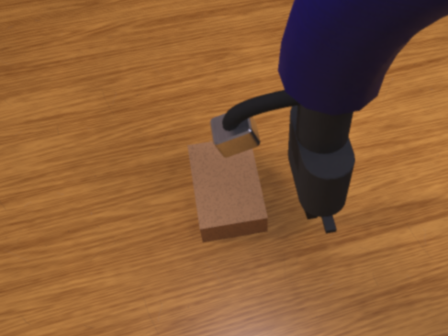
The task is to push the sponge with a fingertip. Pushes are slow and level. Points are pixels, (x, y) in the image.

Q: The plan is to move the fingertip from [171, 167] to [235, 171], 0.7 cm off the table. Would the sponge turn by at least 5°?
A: Yes.

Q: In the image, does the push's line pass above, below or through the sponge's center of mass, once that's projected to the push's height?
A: Above it

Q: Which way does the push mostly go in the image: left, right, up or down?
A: right
